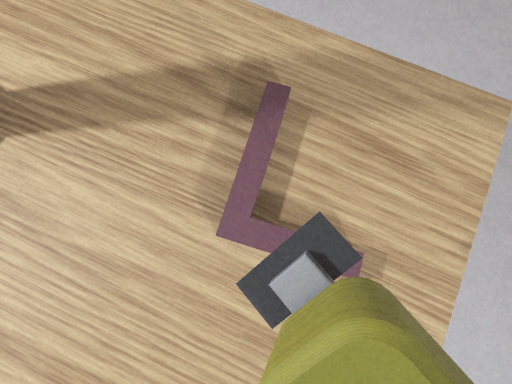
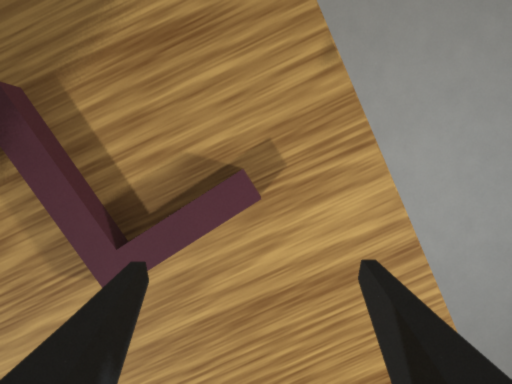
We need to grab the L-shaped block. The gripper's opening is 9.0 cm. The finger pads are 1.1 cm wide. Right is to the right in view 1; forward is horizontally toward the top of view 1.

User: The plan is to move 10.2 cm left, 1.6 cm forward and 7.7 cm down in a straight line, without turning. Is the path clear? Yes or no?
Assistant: Yes
